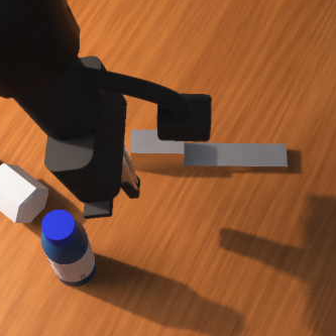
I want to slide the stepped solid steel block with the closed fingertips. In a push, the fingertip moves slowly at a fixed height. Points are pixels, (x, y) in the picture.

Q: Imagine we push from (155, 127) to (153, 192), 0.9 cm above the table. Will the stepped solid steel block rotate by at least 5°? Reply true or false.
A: true
